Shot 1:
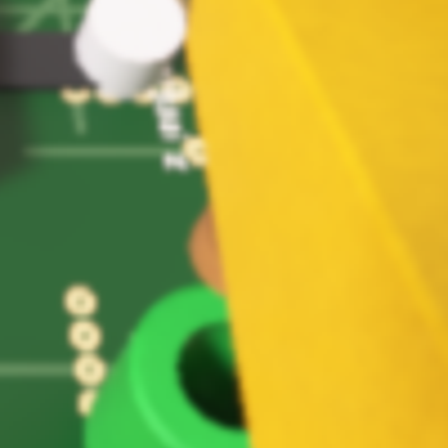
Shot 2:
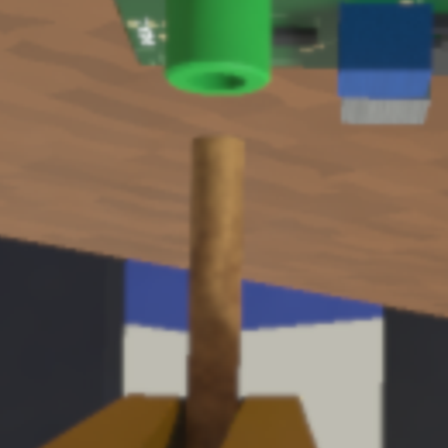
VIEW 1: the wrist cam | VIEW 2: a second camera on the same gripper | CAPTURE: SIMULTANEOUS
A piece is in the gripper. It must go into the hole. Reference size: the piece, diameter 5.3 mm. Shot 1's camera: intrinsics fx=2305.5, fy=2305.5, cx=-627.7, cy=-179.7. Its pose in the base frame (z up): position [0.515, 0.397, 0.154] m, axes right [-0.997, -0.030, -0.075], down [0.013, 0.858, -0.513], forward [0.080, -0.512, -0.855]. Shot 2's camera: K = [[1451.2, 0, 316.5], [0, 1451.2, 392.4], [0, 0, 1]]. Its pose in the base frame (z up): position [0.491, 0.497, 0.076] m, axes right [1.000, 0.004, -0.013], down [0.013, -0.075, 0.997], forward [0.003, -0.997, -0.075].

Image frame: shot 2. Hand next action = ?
Shift the piece 0.0048 m toward the camera. Then slide it straight in.
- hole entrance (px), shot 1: (234, 376)
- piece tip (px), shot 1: (245, 253)
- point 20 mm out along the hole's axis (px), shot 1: (346, 235)
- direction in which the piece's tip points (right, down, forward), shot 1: [0.07, 0.51, 0.86]
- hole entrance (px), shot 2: (216, 81)
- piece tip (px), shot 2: (217, 142)
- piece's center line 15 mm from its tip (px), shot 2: (214, 291)
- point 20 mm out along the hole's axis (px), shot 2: (213, 287)
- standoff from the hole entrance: 0.0047 m
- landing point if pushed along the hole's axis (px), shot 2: (218, 95)
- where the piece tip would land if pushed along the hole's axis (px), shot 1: (222, 285)
